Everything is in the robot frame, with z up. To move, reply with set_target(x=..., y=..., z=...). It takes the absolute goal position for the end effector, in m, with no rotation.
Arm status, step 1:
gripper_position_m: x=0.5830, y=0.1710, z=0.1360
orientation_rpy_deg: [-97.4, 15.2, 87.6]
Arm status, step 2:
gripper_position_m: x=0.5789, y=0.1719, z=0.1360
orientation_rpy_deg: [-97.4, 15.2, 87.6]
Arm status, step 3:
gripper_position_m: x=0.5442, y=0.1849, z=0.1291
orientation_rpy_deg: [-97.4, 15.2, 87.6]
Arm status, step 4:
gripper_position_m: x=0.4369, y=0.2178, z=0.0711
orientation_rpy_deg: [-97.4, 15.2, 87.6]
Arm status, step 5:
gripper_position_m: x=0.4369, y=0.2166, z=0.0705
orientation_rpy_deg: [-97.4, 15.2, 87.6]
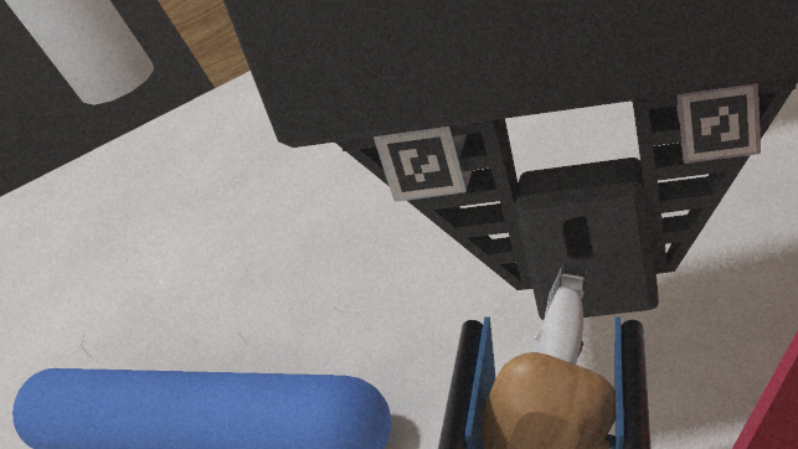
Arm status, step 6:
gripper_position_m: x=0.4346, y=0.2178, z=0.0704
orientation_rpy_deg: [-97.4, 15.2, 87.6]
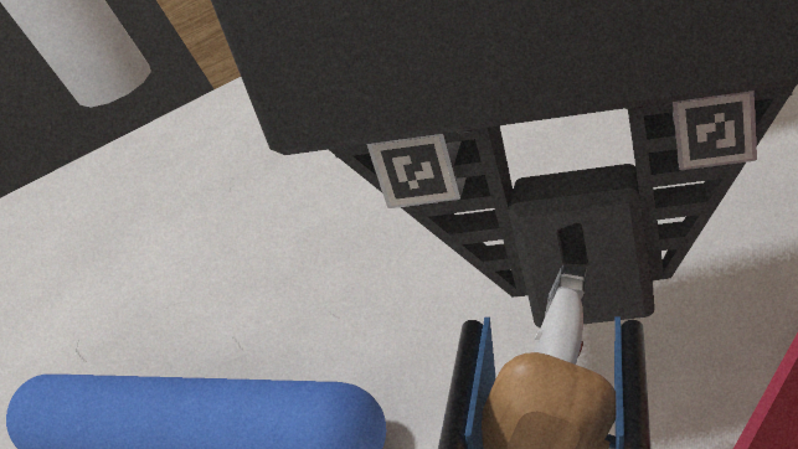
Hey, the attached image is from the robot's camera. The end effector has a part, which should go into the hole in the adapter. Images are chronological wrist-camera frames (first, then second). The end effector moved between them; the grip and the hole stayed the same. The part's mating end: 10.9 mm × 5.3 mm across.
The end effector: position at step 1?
x=0.5830, y=0.1710, z=0.1360
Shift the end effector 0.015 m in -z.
set_target(x=0.4346, y=0.2178, z=0.0554)
